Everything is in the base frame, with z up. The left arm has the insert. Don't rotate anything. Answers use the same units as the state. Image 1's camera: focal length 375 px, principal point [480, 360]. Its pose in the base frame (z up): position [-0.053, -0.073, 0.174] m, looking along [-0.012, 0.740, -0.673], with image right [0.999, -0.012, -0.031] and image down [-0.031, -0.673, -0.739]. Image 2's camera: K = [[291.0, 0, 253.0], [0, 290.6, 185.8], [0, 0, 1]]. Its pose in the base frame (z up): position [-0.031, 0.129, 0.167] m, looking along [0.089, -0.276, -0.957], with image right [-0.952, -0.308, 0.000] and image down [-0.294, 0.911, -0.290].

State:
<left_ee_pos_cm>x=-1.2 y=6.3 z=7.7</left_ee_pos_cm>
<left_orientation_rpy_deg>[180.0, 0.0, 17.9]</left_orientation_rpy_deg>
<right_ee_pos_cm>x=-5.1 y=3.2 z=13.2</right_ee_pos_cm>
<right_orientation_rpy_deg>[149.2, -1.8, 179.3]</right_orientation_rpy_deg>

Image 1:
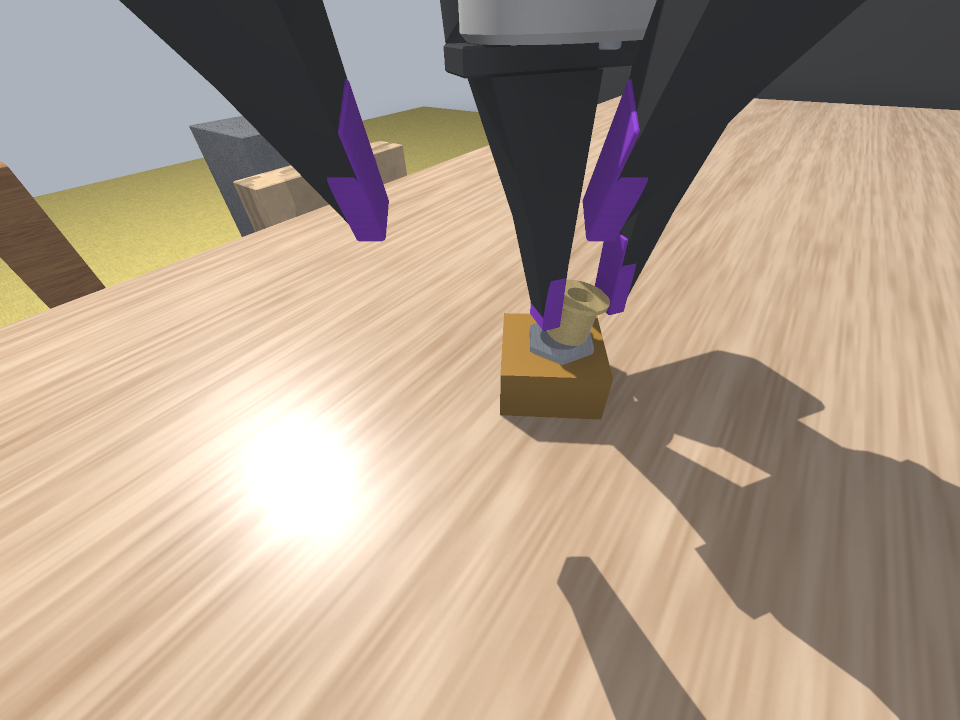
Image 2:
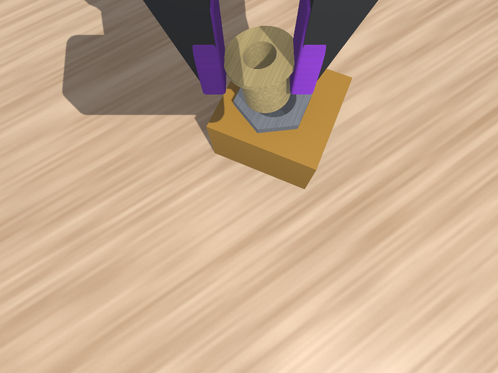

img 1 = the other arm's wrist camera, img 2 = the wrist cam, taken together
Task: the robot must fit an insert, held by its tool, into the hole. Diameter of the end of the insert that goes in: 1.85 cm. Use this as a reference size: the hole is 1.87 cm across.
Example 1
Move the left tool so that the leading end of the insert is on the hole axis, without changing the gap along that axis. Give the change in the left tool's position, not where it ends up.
x=-0.3 y=0.0 z=0.0
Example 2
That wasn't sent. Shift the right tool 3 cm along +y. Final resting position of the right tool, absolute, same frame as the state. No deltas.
x=-5.1 y=6.2 z=13.2
